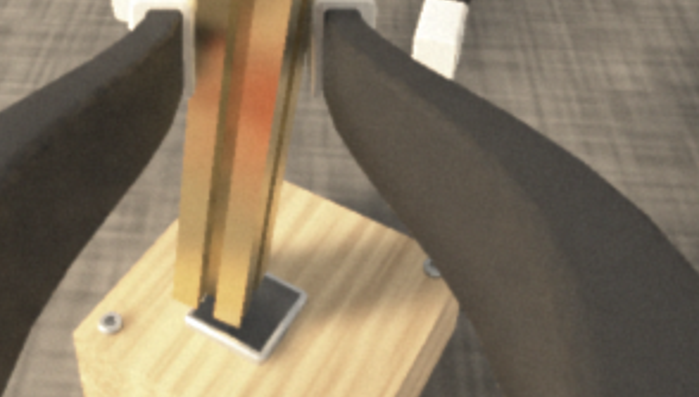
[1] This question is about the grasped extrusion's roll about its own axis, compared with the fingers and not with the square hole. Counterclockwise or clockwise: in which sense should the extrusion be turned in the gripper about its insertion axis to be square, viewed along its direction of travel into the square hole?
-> Counterclockwise

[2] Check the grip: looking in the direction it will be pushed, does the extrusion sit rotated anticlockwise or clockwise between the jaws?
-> It sits rotated clockwise between the jaws.

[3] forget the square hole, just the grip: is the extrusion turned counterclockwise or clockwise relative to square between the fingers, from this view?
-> clockwise

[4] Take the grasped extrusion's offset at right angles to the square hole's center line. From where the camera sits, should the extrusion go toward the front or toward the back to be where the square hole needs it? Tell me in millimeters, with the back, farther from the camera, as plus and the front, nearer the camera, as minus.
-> -3.2 mm

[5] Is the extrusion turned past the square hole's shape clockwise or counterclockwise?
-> counterclockwise

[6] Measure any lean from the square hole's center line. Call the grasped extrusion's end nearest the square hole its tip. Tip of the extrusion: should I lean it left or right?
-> Right.

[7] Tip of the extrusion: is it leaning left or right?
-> Left.

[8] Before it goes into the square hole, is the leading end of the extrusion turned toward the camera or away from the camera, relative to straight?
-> away

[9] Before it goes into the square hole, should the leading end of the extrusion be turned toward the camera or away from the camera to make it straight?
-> toward

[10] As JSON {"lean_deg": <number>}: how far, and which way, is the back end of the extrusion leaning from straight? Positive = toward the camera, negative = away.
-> {"lean_deg": 3.8}

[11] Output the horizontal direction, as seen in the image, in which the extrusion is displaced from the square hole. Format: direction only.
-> left

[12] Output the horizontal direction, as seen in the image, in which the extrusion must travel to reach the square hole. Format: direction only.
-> right

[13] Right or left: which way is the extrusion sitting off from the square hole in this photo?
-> left
